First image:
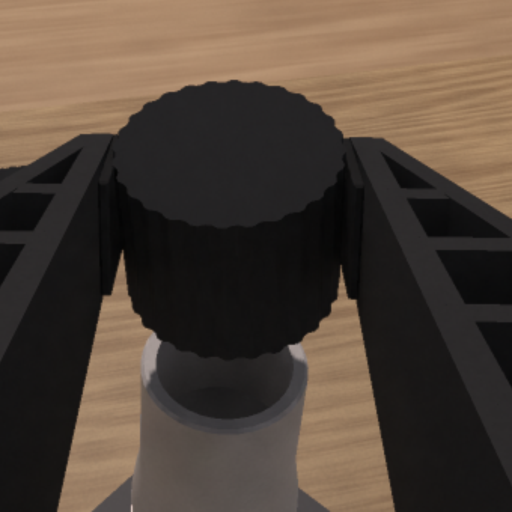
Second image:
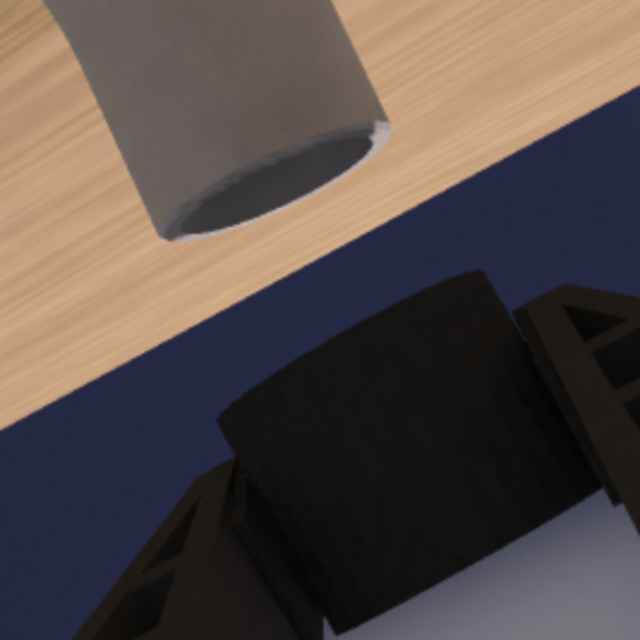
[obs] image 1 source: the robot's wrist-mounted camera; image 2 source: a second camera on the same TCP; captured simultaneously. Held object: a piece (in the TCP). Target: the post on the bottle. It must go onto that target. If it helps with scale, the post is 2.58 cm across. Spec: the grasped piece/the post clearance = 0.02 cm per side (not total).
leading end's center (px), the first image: [233, 278]
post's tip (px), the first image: [224, 362]
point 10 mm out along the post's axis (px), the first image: [228, 318]
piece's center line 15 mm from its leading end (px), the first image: [230, 200]
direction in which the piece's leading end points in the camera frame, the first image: [0.03, 0.77, 0.63]
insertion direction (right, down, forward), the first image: [-0.05, 0.77, 0.63]
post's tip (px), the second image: [277, 186]
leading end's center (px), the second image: [350, 347]
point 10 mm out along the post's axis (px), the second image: [319, 276]
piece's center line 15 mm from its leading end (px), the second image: [425, 479]
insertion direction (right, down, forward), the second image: [-0.42, -0.90, 0.12]
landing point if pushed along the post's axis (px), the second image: [276, 189]
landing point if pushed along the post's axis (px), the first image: [227, 358]
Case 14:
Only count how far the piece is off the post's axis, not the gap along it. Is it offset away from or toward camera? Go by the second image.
Away
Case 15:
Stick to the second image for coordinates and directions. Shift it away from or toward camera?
Toward
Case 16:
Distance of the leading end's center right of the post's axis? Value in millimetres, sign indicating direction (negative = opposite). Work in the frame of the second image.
0
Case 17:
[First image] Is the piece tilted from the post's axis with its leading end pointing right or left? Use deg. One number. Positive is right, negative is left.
+5
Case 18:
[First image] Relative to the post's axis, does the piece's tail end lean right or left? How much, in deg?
5° left
